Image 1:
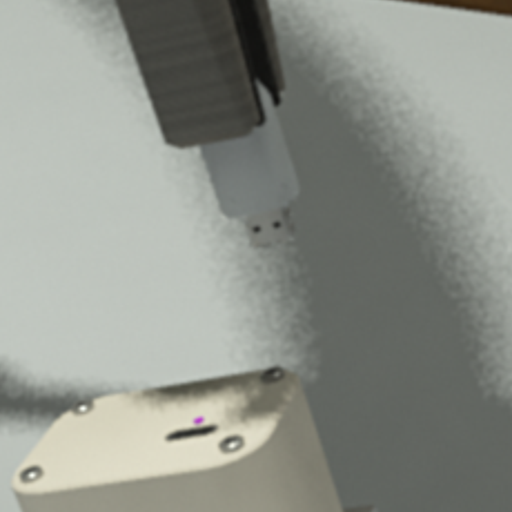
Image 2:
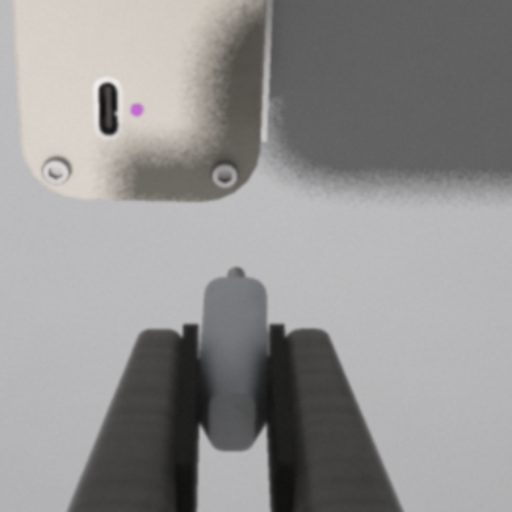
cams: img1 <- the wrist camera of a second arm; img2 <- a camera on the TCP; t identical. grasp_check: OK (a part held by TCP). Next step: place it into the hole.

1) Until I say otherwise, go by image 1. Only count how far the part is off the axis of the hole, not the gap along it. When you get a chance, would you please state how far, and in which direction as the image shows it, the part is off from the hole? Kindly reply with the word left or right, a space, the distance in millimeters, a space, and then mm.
right 23.8 mm
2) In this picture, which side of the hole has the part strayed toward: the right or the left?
It has strayed toward the right.
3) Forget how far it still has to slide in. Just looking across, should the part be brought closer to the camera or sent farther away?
closer
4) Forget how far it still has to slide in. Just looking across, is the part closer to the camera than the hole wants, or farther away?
farther away
